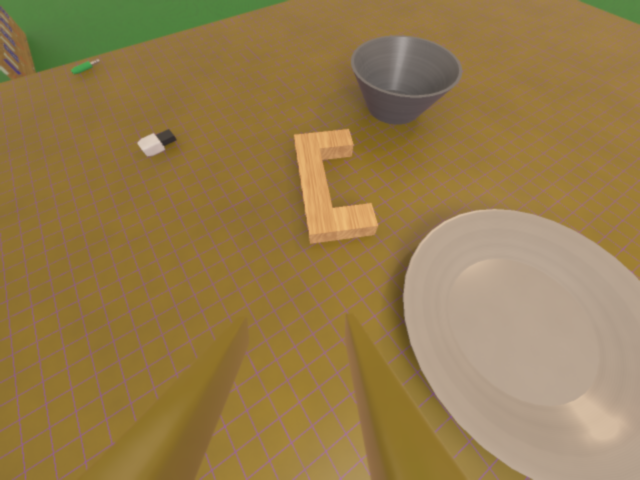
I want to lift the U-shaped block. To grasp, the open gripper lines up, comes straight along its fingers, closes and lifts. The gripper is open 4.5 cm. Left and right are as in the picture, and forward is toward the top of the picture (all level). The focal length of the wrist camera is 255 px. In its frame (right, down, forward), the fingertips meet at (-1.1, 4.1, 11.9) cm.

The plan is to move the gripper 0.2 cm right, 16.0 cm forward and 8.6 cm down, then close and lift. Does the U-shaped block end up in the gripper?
Yes
